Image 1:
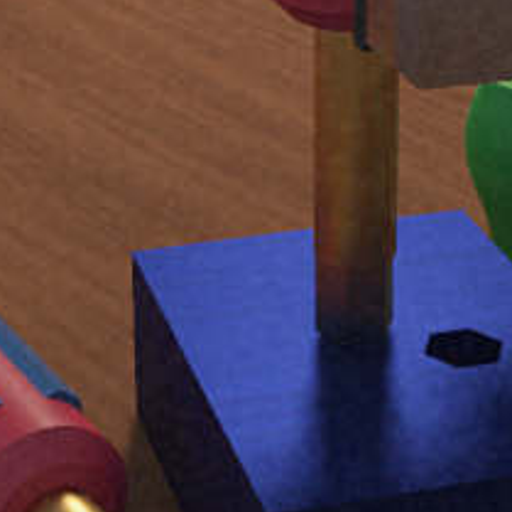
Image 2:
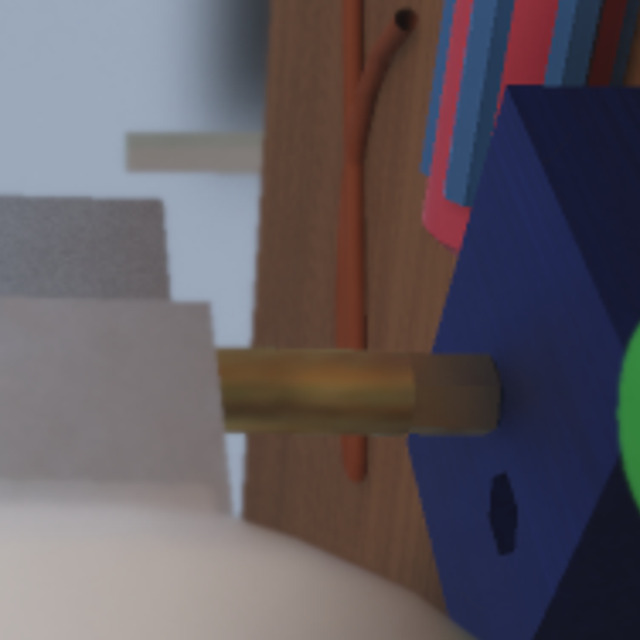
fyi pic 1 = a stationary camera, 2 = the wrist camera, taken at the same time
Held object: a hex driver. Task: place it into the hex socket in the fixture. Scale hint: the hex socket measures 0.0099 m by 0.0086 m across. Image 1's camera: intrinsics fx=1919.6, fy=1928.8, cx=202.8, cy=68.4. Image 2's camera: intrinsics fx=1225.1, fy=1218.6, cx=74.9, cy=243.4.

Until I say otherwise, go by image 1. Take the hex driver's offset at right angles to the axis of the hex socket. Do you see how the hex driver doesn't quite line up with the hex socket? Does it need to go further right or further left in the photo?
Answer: It needs to go further right.

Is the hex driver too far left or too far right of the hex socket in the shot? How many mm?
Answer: Left, 12.7 mm

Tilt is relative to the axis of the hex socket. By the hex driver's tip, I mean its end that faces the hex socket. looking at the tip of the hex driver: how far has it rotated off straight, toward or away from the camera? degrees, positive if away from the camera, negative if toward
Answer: -2°

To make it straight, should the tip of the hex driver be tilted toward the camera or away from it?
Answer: The tip should be tilted 2° away from the camera.

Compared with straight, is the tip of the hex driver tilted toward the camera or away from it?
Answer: The tip is tilted 2° toward the camera.

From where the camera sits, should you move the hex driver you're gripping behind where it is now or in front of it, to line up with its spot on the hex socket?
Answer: In front

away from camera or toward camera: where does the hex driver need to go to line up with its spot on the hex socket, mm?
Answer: toward camera, 2.8 mm
